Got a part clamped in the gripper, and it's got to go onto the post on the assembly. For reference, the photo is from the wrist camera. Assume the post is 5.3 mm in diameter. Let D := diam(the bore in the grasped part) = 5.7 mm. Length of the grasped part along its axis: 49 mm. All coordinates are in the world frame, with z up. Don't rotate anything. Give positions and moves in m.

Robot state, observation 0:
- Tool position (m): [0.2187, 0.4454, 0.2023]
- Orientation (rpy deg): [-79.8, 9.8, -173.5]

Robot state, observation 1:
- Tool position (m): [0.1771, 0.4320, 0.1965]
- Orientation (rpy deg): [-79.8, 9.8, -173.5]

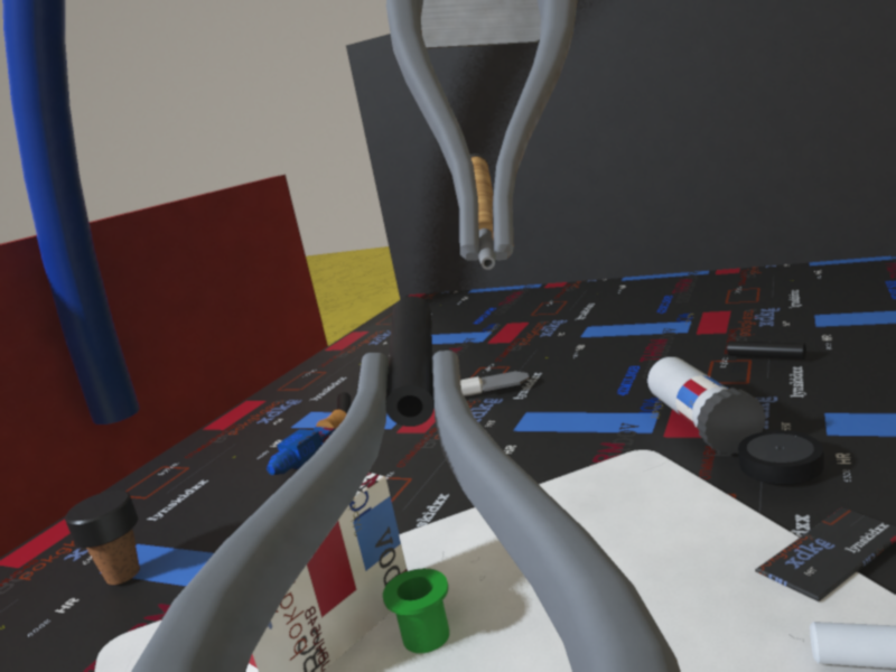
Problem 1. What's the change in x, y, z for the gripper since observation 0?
[-0.0416, -0.0134, -0.0058]
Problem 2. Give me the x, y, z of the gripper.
[0.1771, 0.4320, 0.1965]
